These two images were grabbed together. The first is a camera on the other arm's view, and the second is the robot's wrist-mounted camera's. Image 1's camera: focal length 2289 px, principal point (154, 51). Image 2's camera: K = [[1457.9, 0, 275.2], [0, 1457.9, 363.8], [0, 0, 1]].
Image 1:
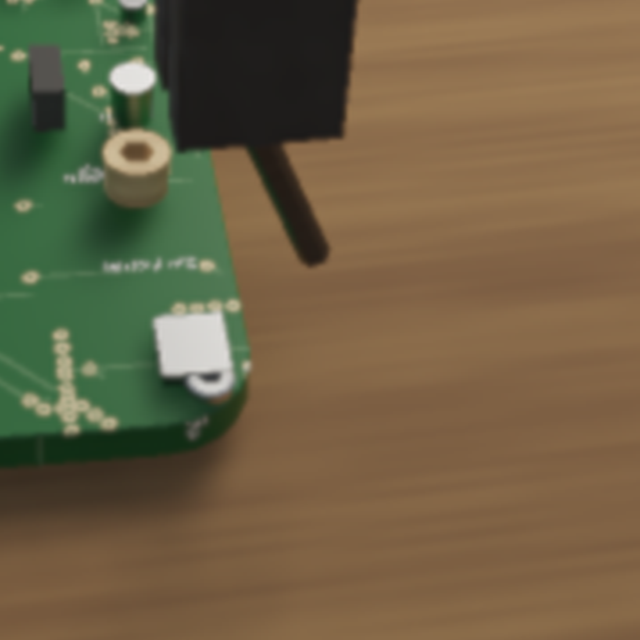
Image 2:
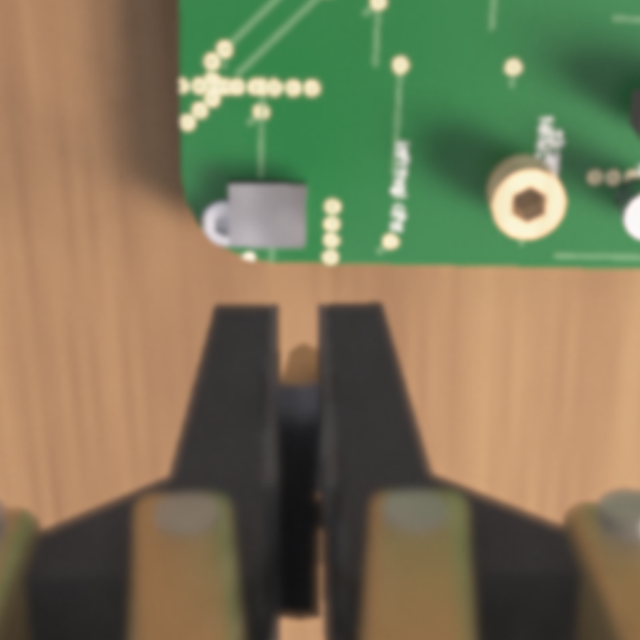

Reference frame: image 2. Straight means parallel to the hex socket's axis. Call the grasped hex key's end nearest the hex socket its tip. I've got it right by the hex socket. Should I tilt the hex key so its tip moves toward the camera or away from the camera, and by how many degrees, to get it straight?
Tip toward the camera, 21°
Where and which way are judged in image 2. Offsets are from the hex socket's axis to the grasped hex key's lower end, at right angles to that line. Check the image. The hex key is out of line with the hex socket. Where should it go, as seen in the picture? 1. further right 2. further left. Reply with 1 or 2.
1
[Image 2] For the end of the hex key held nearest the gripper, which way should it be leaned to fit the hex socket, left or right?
left
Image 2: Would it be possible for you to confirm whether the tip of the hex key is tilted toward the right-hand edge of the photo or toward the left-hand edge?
It is tilted toward the left-hand edge.
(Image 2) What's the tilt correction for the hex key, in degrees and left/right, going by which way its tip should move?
3° right
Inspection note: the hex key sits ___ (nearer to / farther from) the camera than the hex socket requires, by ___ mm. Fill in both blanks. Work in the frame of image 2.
Farther from, 11.7 mm
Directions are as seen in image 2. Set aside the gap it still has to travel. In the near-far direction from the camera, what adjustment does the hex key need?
Move it nearer the camera.
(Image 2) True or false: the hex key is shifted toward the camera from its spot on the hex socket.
False
